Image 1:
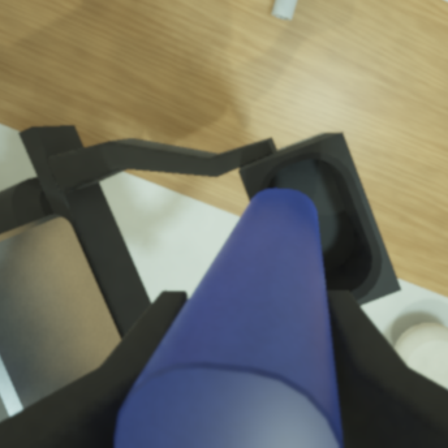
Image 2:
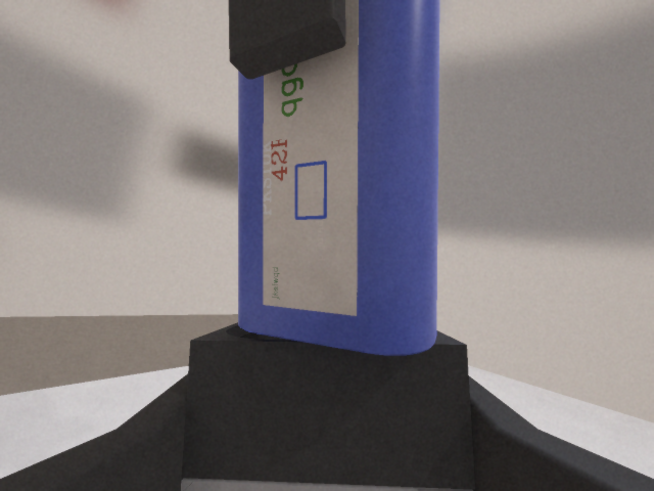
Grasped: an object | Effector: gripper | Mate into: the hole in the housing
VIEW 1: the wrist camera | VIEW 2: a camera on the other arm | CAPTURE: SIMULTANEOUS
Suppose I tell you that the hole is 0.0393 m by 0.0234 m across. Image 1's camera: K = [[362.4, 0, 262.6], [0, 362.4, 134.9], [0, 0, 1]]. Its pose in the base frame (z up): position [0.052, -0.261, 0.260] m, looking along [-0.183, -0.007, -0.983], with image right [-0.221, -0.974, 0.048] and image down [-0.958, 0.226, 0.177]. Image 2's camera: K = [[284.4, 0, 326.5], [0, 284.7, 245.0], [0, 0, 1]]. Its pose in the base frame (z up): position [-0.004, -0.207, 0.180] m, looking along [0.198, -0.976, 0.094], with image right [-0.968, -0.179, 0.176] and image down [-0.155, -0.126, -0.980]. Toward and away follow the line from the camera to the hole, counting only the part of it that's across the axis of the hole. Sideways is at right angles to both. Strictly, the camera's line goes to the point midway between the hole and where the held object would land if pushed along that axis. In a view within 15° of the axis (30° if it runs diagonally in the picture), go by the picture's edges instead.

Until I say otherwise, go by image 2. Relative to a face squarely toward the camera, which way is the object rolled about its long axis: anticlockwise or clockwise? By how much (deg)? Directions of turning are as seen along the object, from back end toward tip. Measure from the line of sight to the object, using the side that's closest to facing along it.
23.9 degrees clockwise

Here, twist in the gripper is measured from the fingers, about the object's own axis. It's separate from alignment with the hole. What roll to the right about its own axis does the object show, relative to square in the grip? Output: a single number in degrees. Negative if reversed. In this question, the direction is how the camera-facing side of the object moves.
-0.9

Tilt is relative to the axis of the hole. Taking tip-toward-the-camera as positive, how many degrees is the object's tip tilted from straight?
-8.3 degrees

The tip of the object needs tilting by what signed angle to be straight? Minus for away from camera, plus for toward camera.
+8.3°

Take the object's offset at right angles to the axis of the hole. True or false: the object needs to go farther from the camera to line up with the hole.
True

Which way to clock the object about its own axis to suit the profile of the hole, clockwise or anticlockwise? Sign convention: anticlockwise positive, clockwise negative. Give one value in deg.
22.2

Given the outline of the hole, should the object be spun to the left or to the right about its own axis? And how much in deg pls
22.2 degrees right

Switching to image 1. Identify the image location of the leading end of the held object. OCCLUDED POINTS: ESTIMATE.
(280, 253)

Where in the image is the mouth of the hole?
(320, 231)

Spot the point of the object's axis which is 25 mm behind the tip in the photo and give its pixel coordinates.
(271, 301)

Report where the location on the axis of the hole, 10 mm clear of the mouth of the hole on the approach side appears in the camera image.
(327, 242)

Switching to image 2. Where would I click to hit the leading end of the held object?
(332, 326)

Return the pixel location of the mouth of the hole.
(329, 328)

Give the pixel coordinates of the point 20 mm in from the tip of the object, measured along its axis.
(332, 214)

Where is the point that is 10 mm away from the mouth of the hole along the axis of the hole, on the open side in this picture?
(329, 282)

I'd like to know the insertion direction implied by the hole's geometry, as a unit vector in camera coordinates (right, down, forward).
[-0.01, 0.99, -0.13]

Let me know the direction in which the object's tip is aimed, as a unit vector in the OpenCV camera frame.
[0.00, 1.00, 0.01]

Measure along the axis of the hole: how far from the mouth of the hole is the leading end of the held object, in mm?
2.2 mm

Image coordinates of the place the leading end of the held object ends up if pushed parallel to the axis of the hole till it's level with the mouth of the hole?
(331, 338)

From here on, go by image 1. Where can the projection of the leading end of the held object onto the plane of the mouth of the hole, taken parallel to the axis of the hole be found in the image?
(279, 250)
